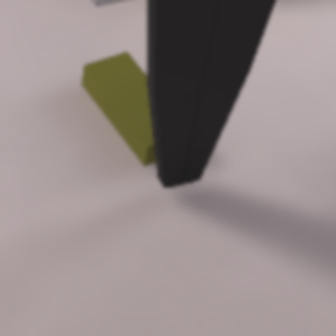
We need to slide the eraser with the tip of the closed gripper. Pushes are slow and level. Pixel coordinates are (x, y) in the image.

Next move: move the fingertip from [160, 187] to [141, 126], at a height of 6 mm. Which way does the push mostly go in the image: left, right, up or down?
up

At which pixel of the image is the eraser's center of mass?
[135, 107]

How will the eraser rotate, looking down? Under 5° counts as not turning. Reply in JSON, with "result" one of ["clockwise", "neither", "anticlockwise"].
{"result": "neither"}
